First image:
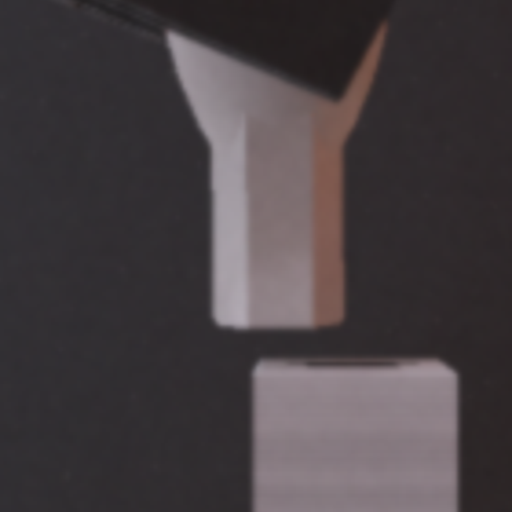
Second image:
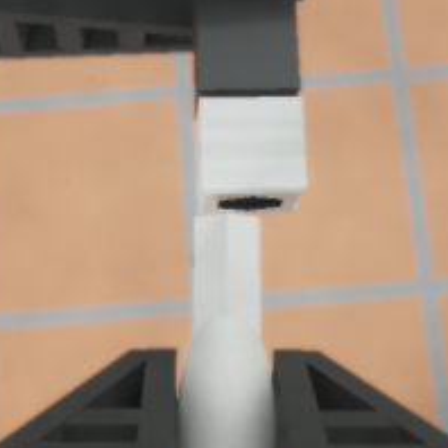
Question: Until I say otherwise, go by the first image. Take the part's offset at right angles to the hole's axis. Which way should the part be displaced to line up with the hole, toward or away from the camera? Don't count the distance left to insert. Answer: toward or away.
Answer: away
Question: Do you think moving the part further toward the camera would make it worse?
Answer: Yes
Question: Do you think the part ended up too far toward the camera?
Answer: Yes
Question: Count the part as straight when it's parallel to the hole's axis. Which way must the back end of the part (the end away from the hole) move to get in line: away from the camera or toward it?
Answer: Away from the camera
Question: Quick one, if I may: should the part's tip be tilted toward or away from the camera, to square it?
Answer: Toward
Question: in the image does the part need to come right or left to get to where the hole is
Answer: right
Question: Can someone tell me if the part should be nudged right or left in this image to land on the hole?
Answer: It should be nudged right.
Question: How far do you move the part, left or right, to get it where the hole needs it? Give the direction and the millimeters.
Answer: 4.2 mm right
